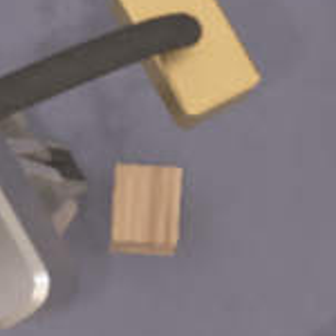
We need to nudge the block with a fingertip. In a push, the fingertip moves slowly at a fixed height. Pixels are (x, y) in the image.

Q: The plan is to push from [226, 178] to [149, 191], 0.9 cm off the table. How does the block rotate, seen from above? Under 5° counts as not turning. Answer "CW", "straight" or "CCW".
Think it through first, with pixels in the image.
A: In the image, it goes mostly left.
The center of mass is at [145, 210].
The push's line passes above the center of mass.
Pushing left, above the center of mass, turns it counterclockwise.
Answer: CCW
